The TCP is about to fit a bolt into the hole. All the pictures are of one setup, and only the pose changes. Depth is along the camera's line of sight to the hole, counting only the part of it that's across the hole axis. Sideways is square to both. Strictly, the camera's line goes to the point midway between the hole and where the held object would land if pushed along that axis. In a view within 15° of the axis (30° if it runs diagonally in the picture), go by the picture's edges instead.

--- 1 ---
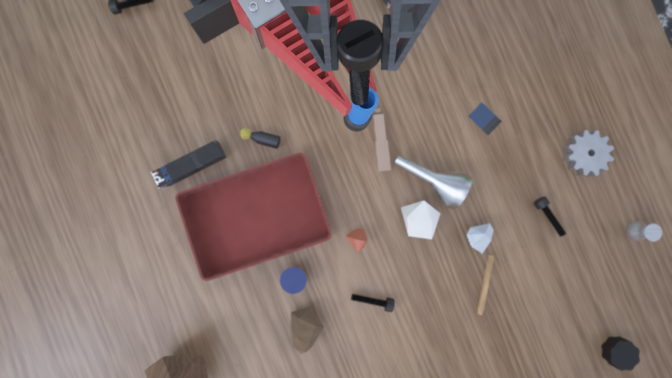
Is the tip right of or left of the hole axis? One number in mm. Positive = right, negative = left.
-3
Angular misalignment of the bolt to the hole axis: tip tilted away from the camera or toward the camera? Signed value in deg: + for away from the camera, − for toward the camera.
-5
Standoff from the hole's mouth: 3 mm

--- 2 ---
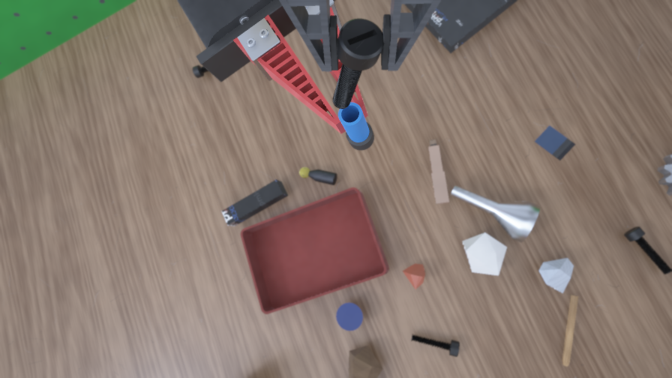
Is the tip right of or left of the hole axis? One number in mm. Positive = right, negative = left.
-1
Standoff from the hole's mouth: 11 mm

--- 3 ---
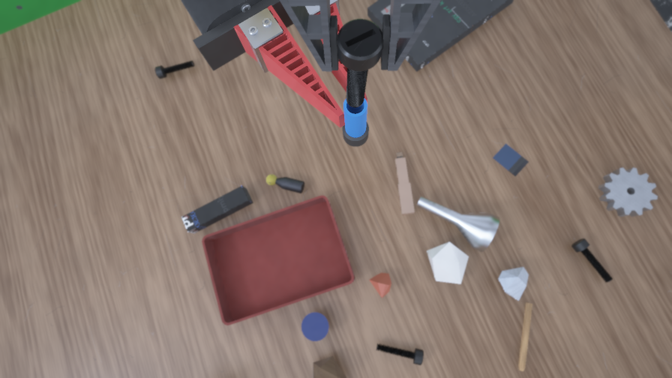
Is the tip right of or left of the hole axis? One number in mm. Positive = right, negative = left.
0
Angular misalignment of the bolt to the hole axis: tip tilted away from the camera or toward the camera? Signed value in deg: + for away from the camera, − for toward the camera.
0
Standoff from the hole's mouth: 11 mm

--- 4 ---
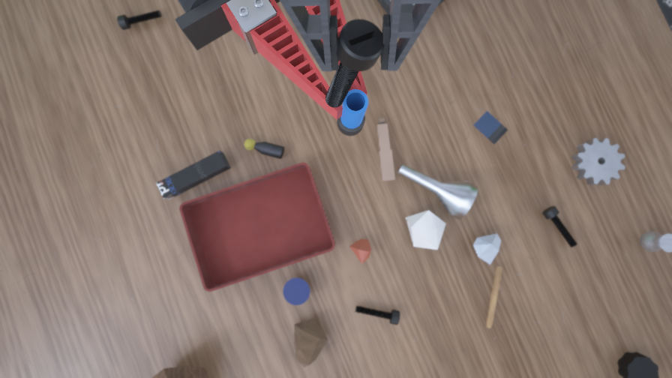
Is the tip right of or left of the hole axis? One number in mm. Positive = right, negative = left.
-10
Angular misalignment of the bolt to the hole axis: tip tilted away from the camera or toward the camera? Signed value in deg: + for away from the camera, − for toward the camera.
-10
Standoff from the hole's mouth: 2 mm

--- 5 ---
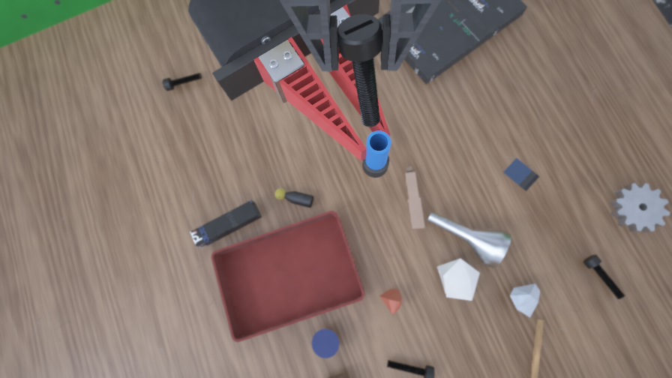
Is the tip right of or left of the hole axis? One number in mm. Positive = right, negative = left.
-5
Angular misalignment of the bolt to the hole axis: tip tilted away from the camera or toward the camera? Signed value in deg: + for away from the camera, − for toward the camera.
-18
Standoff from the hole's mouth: 15 mm

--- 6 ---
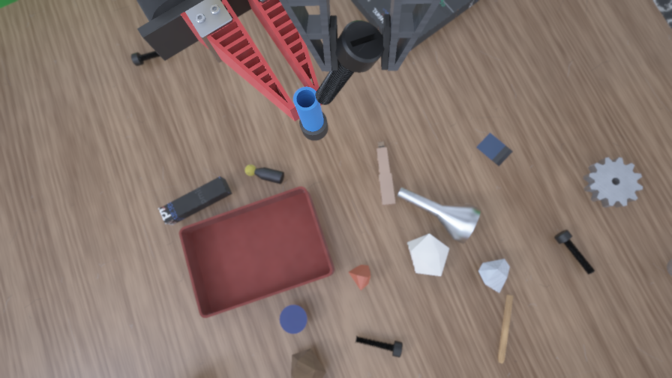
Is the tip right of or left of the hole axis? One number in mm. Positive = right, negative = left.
+8
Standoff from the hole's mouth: 1 mm

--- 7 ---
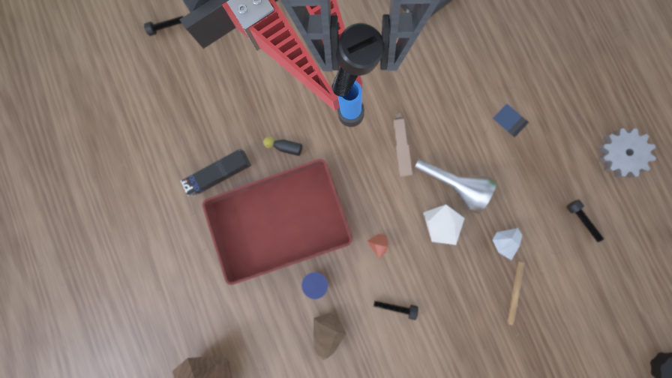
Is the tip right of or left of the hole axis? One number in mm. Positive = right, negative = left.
-4
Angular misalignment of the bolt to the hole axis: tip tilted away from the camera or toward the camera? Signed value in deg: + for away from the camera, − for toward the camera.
+3
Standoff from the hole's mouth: 7 mm

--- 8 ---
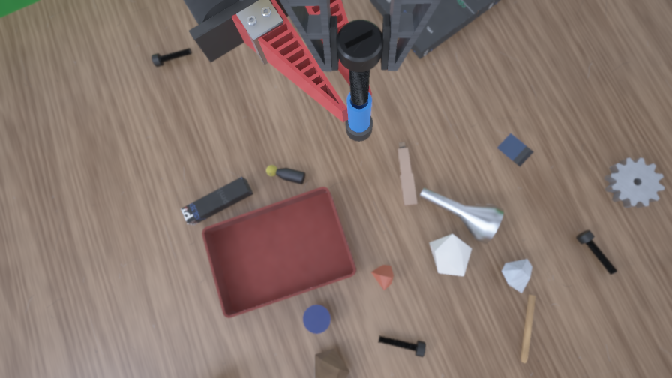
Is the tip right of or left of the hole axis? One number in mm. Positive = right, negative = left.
0
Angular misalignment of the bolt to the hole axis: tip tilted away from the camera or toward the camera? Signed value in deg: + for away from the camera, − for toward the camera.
0
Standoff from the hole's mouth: 3 mm
